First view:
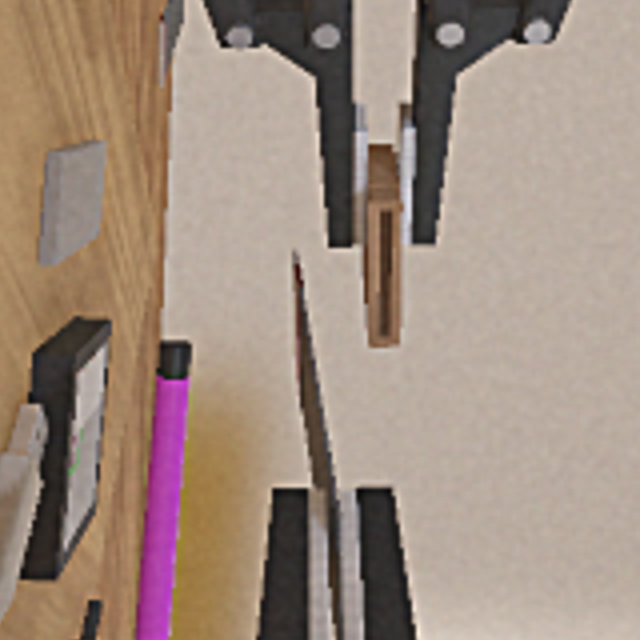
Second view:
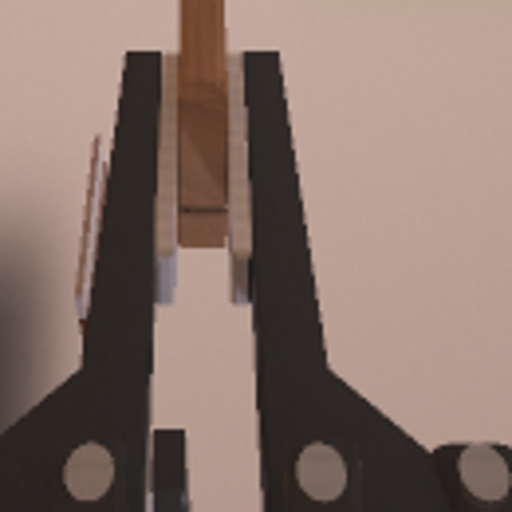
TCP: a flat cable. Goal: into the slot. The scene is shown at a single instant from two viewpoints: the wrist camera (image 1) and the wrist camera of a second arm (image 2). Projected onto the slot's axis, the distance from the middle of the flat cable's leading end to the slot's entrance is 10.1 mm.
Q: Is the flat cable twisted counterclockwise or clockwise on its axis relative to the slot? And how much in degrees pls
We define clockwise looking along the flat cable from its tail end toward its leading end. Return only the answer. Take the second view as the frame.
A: 0°
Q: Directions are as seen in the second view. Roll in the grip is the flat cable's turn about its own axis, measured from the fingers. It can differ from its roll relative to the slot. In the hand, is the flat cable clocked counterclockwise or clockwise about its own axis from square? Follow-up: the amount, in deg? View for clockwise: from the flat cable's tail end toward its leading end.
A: 0°
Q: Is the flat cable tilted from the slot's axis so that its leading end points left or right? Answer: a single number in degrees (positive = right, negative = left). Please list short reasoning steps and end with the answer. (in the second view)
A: Leading end at (88, 208)
10 mm back along its center line: (98, 260)
If it were straight, that would be at (90, 263)
The difference has a component of 7.9 px right
At about 6.56 px/mm, that's 7.9 / 6.56 = 1.2 mm
Its tail end leans asin(1.2 / 10) = 7° that way, so its leading end points left
Final answer: -7
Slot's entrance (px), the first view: (385, 276)
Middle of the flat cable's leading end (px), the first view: (296, 311)
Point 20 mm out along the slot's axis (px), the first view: (392, 344)
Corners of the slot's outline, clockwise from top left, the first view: (379, 210), (391, 210), (390, 338), (378, 338)
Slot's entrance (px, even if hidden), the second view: (202, 151)
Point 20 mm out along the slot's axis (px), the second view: (201, 264)
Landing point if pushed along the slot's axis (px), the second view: (87, 150)
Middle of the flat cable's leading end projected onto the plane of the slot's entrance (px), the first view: (297, 279)
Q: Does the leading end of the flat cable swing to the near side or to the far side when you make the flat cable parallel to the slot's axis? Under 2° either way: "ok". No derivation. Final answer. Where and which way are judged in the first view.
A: Far side
